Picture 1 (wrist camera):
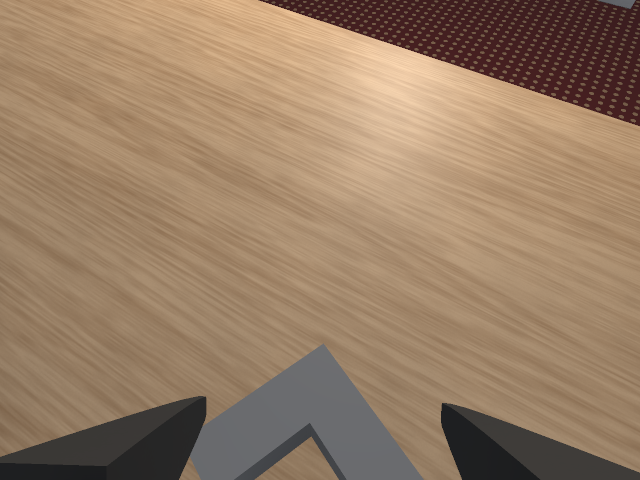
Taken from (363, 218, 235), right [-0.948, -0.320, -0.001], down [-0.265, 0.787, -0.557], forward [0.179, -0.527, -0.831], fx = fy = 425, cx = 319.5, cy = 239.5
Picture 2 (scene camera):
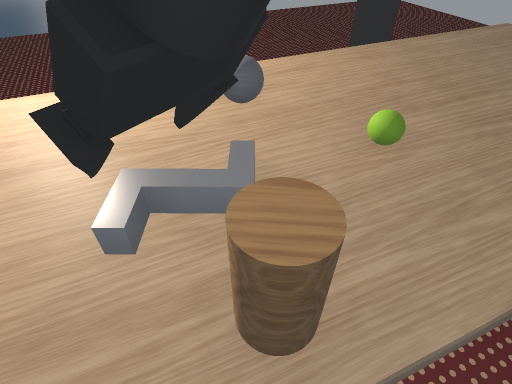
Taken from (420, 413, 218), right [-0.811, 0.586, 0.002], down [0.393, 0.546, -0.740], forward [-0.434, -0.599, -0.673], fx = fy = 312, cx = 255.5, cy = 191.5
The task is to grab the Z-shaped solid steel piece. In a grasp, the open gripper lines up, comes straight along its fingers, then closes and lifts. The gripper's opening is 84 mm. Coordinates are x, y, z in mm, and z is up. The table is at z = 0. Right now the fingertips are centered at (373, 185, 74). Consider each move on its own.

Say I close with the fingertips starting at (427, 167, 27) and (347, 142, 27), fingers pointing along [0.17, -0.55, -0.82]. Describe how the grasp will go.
It slips out of the fingers as they lift.

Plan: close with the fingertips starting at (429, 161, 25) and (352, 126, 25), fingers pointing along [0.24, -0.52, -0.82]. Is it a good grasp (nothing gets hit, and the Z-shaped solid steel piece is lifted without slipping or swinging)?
No

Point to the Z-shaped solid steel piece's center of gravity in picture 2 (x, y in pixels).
(188, 191)

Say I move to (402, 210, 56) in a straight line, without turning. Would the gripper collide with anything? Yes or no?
No
